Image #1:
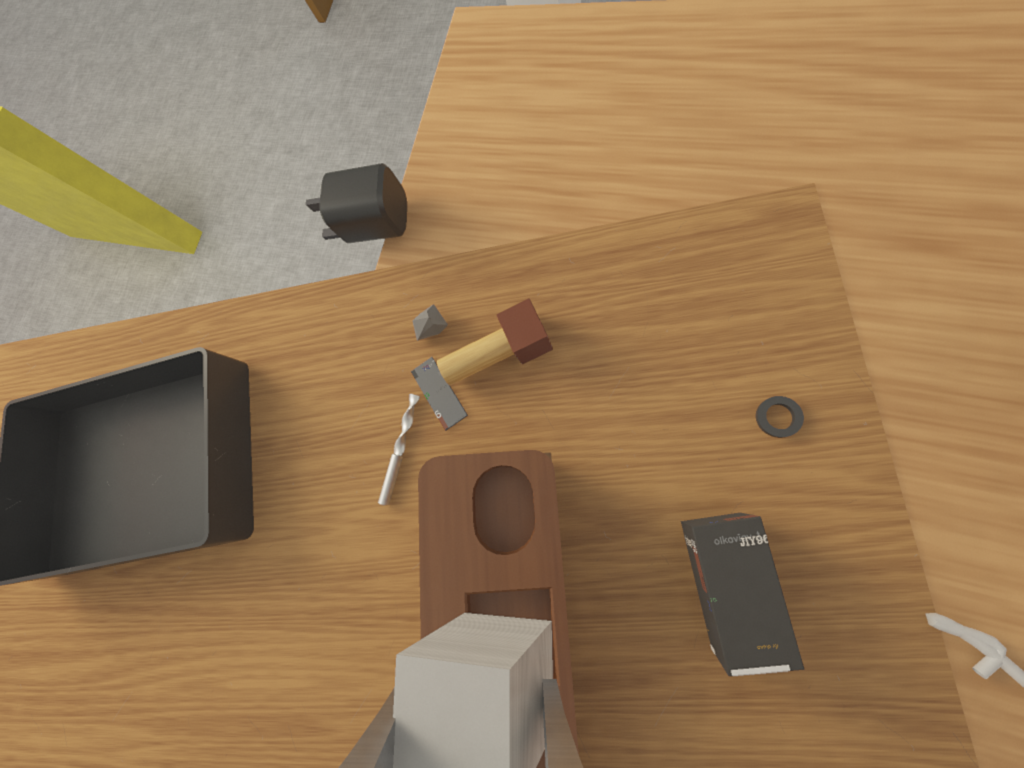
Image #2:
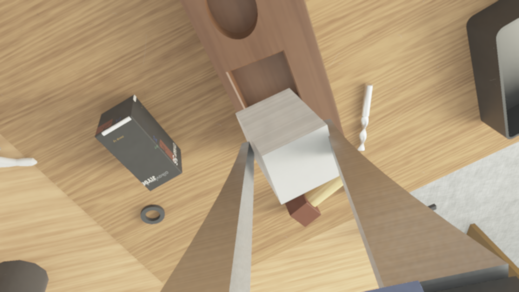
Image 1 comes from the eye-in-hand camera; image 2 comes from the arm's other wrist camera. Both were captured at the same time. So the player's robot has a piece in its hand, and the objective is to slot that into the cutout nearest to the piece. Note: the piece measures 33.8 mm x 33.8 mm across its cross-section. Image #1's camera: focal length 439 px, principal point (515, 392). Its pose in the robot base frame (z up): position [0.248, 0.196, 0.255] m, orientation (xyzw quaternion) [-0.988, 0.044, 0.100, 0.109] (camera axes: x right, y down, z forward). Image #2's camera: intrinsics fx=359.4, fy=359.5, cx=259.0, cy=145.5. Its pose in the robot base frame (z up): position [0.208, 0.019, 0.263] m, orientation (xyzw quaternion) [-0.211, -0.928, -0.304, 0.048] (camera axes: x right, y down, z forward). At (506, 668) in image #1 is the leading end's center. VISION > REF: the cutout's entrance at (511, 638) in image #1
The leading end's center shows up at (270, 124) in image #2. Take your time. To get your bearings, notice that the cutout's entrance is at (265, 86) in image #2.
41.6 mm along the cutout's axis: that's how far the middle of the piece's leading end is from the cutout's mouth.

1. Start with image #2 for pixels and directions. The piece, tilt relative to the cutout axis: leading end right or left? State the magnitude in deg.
left, 17°
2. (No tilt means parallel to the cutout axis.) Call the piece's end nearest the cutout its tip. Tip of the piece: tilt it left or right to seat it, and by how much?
Right by 17°
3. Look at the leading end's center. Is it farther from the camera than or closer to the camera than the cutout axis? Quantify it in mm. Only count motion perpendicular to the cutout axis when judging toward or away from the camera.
farther, 2.3 mm
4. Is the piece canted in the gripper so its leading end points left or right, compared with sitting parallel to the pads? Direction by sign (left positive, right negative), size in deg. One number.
17
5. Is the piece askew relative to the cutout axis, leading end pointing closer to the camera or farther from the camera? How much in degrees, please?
farther, 4°
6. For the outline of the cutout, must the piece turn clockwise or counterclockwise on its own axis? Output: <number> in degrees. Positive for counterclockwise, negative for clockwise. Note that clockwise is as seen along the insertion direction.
4
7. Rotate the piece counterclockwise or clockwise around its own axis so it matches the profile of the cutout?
counterclockwise
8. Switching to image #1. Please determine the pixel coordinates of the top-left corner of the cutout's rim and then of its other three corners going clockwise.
(466, 594), (550, 589), (557, 683), (470, 688)
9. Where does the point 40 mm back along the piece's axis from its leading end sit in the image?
(457, 723)
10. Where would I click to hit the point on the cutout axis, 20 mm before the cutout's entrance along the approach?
(509, 654)
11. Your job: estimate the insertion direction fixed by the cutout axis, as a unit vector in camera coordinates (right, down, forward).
[0.02, 0.22, 0.97]
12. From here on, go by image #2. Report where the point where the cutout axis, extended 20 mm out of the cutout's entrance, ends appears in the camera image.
(267, 102)
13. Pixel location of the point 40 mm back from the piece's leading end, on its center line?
(298, 160)
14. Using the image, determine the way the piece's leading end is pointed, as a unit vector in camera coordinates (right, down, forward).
[-0.32, -0.50, 0.80]
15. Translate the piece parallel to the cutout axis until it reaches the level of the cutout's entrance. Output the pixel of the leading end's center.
(266, 89)
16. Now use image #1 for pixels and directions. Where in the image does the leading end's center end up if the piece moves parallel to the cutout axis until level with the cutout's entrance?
(510, 632)
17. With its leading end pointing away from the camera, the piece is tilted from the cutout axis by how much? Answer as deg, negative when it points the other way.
-2
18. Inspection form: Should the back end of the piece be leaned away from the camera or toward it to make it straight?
The back end should be leaned 2° toward the camera.
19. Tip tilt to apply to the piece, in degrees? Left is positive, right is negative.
+17°
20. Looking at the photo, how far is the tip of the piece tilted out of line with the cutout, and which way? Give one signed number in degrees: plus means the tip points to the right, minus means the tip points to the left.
17°
